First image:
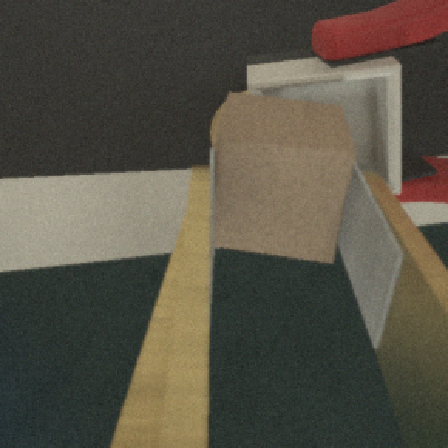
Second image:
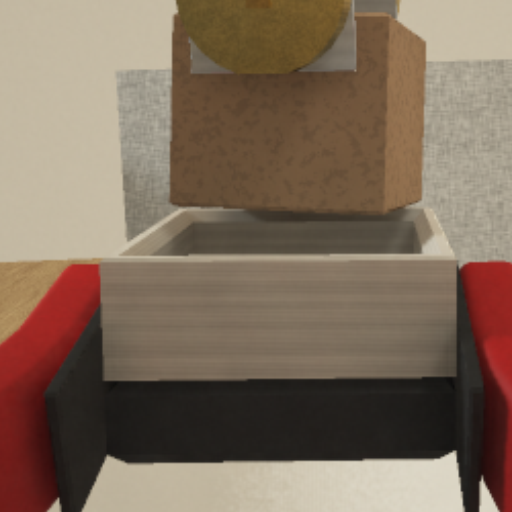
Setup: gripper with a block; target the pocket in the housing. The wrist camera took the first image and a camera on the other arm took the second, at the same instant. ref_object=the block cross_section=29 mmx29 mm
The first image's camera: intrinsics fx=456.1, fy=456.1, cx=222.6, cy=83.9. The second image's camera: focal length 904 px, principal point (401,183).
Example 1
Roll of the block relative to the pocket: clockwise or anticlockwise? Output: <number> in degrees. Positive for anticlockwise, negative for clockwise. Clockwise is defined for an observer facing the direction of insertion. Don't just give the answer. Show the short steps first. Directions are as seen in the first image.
Across its leading end, its midline runs from (226,140) to (330,153)
Matched to the pocket, that would run from (227,150) to (330,143)
So it's rolled about 13° clockwise
=> -13
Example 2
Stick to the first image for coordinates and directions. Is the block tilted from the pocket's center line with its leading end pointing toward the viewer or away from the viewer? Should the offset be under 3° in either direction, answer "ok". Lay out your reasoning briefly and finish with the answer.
If it were straight, the block would be seen about 30° from end-on
It's seen about 28° from end-on
Its rear end leans 30 - 28 = 2° toward the viewer, so its leading end points away from the viewer
=> ok
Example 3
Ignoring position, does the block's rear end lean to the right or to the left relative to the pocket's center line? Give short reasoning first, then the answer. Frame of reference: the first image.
Leading end at (278,146)
20 mm back along its center line: (277,188)
If it were straight, that would be at (283,190)
The difference has a component of 5.5 px to the left
At about 4.35 px/mm, that's 5.5 / 4.35 = 1.3 mm
Its rear end leans asin(1.3 / 20) = 4° that way, so its leading end points to the right
=> Left
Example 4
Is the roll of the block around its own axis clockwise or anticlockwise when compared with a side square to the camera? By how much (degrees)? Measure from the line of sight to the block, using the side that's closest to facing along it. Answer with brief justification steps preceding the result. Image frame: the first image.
Across its leading end, its midline runs from (226,140) to (330,153)
Square to the camera, that would run from (226,145) to (330,148)
So it's rolled about 6° clockwise
=> Clockwise, 6°
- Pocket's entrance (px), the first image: (327,141)
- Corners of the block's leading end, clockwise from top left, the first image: (231,93), (338,105), (322,197), (222,184)
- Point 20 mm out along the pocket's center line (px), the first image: (342,183)
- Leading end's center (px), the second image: (306,204)
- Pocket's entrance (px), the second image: (294,228)
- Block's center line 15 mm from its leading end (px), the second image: (309,100)
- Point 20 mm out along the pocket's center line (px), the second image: (292,74)
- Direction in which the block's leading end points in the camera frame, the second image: [-0.03, 1.00, 0.04]
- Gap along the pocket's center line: 1.4 mm
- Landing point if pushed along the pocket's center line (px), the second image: (306,213)
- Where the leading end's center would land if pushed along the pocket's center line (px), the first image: (277,144)
